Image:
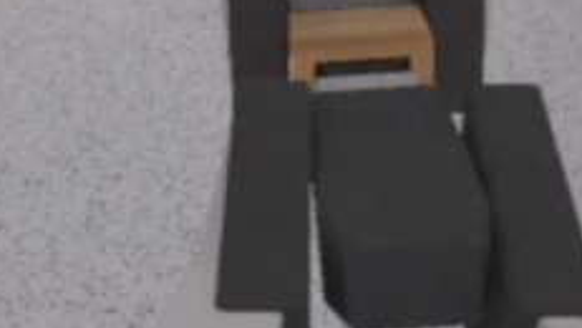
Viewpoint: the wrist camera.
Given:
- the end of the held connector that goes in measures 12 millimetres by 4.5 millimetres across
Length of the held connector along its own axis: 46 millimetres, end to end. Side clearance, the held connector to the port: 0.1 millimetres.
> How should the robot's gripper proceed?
It's lined up and straight, so slide it straight in.

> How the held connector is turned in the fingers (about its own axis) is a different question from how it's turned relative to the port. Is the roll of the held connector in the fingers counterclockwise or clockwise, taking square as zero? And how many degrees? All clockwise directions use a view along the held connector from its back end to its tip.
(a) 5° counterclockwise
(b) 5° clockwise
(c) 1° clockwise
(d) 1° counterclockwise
a

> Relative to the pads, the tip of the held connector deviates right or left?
Left
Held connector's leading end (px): (366, 91)
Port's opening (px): (362, 76)
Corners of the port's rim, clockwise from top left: (313, 62), (411, 55), (412, 91), (315, 97)
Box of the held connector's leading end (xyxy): [316, 71, 416, 112]
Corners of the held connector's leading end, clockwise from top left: (316, 77), (415, 71), (416, 105), (318, 112)
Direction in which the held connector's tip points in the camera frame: [-0.04, -0.31, 0.95]
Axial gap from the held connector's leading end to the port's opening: 5 mm
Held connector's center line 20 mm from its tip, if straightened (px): (382, 157)
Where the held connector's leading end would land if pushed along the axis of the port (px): (362, 77)
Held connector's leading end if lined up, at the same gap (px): (366, 91)
